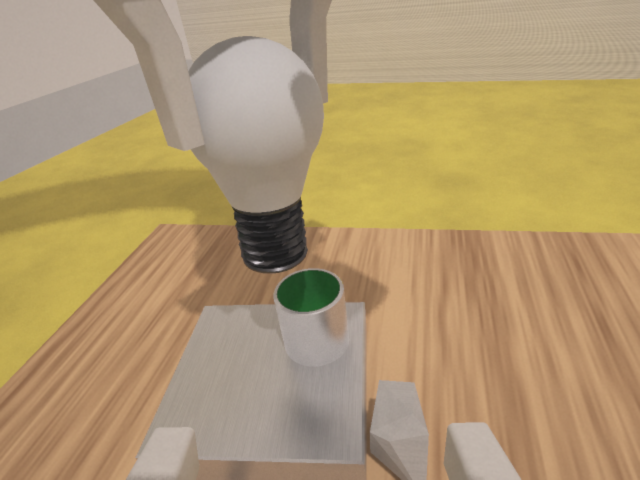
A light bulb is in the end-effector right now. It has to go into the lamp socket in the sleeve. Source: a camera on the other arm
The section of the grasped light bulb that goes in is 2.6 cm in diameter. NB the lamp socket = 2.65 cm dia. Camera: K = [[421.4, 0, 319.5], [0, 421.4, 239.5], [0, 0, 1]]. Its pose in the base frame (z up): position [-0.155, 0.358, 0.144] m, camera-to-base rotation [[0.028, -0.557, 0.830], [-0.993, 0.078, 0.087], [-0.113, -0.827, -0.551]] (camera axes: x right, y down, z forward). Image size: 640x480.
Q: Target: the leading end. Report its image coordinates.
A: [275, 255]

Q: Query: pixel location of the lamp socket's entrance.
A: [308, 289]

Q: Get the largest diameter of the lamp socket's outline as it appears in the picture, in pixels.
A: 64

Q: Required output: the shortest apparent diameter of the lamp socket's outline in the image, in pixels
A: 41

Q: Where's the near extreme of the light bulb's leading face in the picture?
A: [277, 272]

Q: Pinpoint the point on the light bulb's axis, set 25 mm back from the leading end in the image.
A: [266, 198]

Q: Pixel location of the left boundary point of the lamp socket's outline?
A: [276, 295]

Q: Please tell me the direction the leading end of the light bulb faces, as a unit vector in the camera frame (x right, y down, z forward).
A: [0.08, 0.85, 0.52]

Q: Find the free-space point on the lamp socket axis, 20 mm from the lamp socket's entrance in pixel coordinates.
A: [301, 250]

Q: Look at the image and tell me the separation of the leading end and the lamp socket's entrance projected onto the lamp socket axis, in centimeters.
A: 1.91

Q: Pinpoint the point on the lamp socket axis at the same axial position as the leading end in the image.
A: [302, 252]

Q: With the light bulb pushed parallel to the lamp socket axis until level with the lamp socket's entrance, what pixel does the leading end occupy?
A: [283, 292]

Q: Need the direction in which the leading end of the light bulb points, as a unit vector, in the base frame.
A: [-0.04, 0.04, -1.00]

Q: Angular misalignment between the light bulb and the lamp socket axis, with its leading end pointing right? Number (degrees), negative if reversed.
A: -3

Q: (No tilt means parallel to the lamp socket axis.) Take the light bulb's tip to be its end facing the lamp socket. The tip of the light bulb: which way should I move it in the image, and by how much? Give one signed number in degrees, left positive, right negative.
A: -3°

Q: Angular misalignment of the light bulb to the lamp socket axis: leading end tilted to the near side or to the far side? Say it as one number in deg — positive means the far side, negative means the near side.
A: -2

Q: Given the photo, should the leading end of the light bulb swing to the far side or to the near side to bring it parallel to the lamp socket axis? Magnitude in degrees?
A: 2° to the far side

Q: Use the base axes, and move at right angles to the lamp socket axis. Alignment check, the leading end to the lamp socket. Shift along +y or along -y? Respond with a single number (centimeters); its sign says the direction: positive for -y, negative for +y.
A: 1.05

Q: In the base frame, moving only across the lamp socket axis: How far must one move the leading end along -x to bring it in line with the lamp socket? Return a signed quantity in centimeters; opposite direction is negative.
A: -0.09

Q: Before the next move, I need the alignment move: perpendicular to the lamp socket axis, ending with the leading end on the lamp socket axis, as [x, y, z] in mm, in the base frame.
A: [0.9, -10.5, 0.0]

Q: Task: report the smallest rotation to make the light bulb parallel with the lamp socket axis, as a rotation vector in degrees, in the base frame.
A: [-2, -2, 0]
